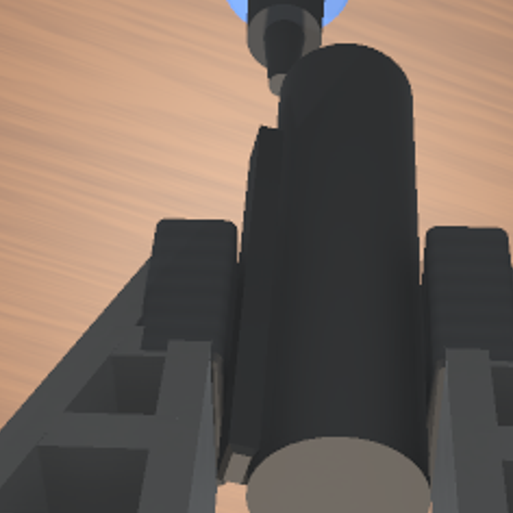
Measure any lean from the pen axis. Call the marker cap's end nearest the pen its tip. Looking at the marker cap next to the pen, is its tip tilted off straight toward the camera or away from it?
Its tip is tilted off toward the camera.

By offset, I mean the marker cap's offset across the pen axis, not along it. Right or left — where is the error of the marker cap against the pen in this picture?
Right

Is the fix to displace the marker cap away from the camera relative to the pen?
Yes

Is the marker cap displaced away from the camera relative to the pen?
No
